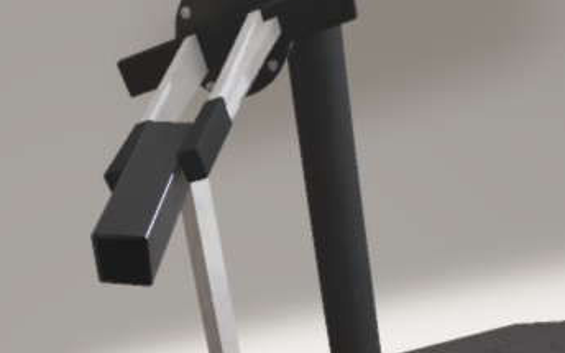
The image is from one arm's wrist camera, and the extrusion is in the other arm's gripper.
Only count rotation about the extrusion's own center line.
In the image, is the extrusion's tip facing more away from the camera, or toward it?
Toward
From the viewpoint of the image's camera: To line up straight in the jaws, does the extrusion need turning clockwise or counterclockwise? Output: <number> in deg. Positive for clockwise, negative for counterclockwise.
-20
